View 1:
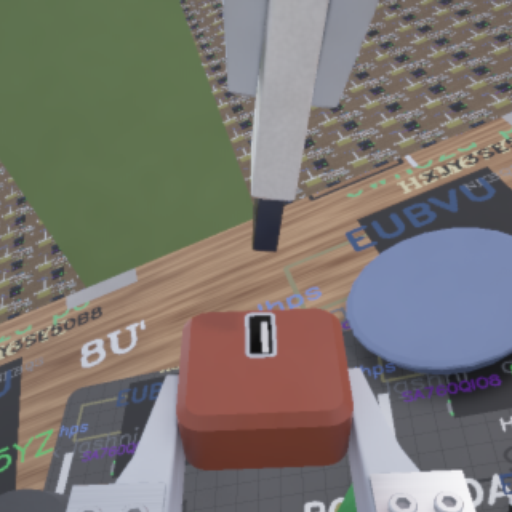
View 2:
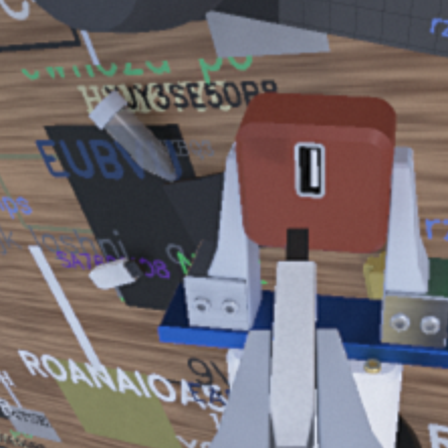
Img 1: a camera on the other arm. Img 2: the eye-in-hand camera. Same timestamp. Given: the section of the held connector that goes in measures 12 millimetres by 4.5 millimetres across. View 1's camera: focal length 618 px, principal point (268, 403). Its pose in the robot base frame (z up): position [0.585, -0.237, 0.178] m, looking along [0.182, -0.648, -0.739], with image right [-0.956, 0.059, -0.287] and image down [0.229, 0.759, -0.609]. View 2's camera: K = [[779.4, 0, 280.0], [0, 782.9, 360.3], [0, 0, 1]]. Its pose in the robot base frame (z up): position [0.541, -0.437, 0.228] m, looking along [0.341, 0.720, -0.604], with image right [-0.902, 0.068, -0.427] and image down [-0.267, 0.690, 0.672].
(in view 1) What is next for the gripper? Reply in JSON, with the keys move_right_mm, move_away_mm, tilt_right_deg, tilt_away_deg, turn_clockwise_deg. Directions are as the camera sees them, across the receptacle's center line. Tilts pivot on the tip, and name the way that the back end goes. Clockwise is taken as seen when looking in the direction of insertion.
{"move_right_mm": -1.5, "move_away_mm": 1.4, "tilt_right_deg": -8, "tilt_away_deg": 2, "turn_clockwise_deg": -1}

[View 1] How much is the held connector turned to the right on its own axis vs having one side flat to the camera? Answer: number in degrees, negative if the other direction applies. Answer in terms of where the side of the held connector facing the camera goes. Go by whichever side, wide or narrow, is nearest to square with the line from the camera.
5
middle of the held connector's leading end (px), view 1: (264, 231)
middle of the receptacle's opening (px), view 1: (260, 334)
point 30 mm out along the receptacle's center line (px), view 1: (255, 215)
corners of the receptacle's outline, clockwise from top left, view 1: (248, 315), (271, 315), (273, 354), (249, 354)
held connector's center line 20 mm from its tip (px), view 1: (277, 128)
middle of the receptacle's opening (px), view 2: (310, 170)
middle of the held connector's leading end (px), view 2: (298, 250)
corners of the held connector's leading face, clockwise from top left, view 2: (286, 227), (308, 227), (309, 271), (288, 271)
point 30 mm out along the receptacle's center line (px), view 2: (288, 252)
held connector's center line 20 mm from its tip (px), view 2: (296, 319)
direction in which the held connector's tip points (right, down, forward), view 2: [0.04, -0.75, 0.66]
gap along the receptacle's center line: 27.3 mm
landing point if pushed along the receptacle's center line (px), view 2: (316, 176)
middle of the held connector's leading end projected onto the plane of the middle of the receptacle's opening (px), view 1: (267, 338)
